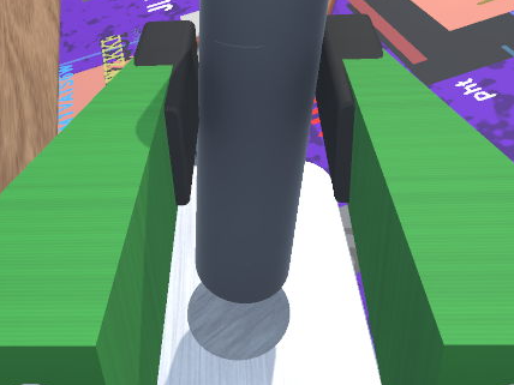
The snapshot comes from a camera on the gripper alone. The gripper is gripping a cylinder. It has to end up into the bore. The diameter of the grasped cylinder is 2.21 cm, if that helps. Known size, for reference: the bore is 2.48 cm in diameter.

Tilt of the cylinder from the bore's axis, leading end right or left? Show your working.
Leading end at [242, 261]
50 mm back along its center line: [256, 88]
If it were straight, that would be at [231, 87]
The difference has a component of 24.9 px right
At about 5.27 px/mm, that's 24.9 / 5.27 = 4.7 mm
Its back end leans asin(4.7 / 50) = 5° that way, so its leading end points left
Final answer: Left

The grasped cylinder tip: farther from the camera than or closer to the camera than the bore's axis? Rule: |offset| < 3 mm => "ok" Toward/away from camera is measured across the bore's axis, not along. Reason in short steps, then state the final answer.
Leading end at [242, 261], bore at [238, 310]
Gap along the axis ≈ 13.0 mm
Pushed straight in, it lands at [244, 296]
Its miss has a component of 13.4 px farther from the camera
Scale that way ≈ 3.67 px/mm
Offset = 13.4 / 3.67 = 3.7 mm
Final answer: Farther

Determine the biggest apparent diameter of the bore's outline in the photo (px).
103

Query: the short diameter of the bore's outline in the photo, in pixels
93

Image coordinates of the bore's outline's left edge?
[187, 313]

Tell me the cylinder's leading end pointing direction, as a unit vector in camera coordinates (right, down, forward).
[-0.03, 0.85, 0.53]

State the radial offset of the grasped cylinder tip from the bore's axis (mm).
4.0
